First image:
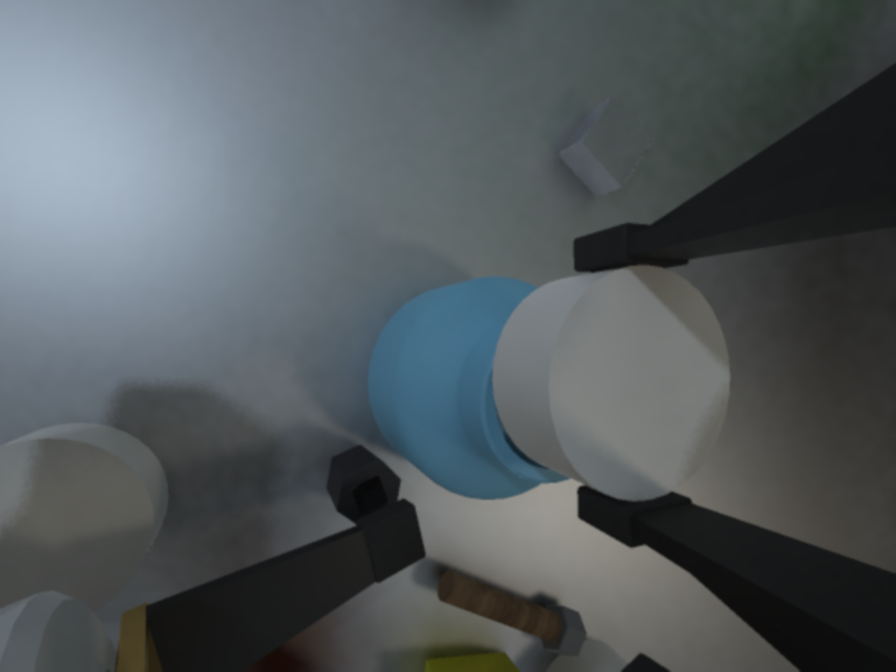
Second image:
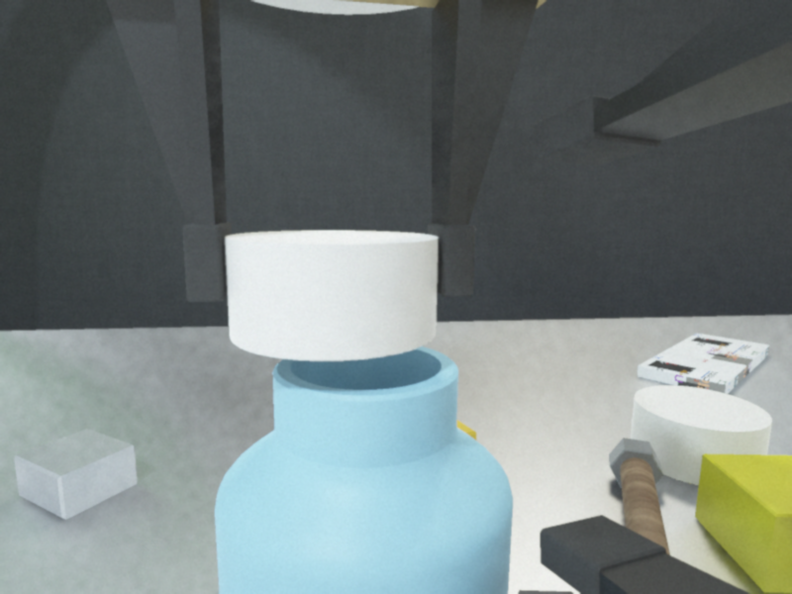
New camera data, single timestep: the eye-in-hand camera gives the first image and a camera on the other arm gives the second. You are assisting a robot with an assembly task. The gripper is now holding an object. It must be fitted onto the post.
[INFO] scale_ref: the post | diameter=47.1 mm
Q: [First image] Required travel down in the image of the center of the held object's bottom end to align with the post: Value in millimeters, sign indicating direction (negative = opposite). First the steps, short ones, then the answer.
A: Leading end at (577, 374), post at (557, 400)
Gap along the axis ≈ 8.7 mm
Pushed straight on, it lands at (558, 371)
Its miss has a component of 28.0 px up in the image
Scale that way ≈ 3.58 px/mm
Offset = 28.0 / 3.58 = 7.8 mm
=> 7.8
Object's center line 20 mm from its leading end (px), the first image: (634, 381)
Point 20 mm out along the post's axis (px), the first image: (606, 410)
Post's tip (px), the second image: (366, 363)
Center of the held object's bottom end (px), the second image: (335, 331)
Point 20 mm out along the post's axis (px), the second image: (366, 286)
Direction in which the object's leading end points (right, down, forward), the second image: [-0.01, 0.98, 0.18]
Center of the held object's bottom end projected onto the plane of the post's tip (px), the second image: (335, 364)
